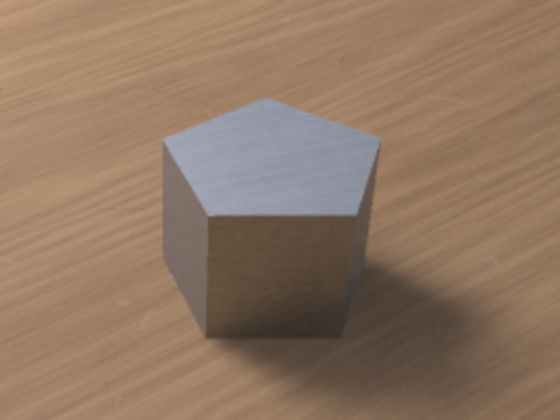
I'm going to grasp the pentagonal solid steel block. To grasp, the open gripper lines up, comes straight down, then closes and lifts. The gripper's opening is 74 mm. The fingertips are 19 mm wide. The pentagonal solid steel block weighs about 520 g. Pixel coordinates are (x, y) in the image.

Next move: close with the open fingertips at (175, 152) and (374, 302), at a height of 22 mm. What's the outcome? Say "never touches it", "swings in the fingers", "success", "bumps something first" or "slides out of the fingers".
success
